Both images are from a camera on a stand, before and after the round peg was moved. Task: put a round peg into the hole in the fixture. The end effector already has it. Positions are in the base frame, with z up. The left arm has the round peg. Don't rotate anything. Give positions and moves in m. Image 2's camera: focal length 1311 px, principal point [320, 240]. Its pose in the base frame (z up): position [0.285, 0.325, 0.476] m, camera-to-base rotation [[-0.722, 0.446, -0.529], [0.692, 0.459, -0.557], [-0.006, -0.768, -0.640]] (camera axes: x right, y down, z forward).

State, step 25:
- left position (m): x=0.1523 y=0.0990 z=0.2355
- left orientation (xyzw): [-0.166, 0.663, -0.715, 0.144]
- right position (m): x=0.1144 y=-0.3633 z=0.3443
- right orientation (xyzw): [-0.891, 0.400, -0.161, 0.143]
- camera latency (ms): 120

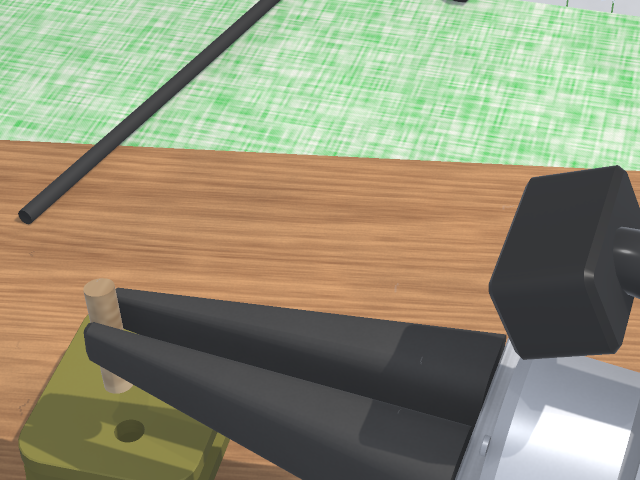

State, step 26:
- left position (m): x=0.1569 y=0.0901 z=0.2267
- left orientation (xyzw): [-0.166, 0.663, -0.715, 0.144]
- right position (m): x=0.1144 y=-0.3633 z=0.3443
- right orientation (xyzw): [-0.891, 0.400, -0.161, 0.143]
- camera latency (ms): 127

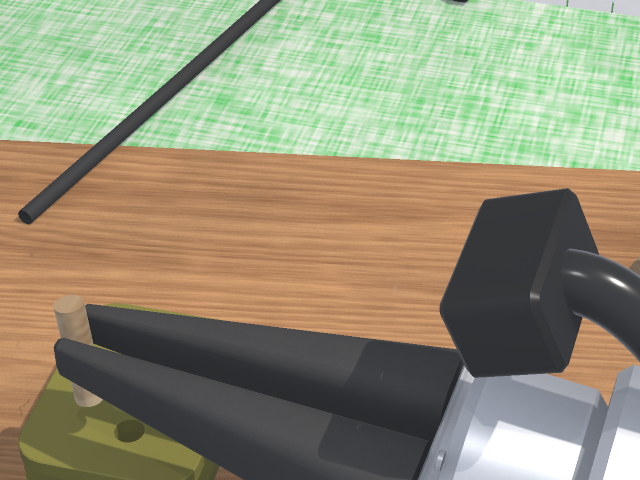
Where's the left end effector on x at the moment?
0.1569 m
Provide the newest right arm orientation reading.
[-0.891, 0.400, -0.161, 0.143]
